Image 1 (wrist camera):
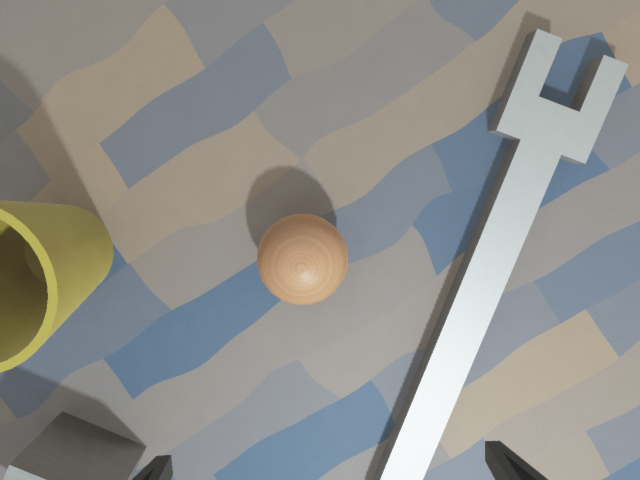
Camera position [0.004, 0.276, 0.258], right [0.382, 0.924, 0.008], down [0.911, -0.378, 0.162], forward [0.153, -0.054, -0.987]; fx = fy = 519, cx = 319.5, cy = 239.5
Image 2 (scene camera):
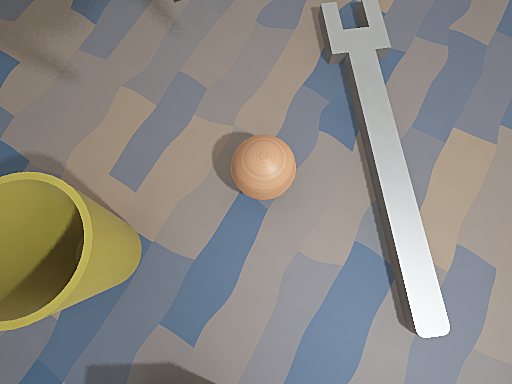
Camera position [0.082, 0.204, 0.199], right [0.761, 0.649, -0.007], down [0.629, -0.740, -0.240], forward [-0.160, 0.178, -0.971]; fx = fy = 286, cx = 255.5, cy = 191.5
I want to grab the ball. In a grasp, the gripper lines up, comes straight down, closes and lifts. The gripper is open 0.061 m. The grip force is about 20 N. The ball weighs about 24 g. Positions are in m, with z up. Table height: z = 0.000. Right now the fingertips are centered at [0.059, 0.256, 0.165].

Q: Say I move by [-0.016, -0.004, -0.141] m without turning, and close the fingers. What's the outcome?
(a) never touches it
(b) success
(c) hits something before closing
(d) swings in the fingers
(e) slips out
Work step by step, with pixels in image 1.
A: Open fingertips: [233, 256] and [366, 250]
Their height above the table: 0.024 m
Way in: clear.
The fingers overlap it by 0.018 m from their tips.
Width at the pads: 0.040 m
Once gripped, the pads press on it about 10° from head-on.
Weight: about 24 g
Center of mass: [302, 258], 0.003 m horizontally from the middle of where it's gripped
The pads can hold that.
Answer: b

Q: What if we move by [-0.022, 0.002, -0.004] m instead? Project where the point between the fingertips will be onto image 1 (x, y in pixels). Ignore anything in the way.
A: [297, 346]

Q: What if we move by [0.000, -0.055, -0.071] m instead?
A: [172, 393]
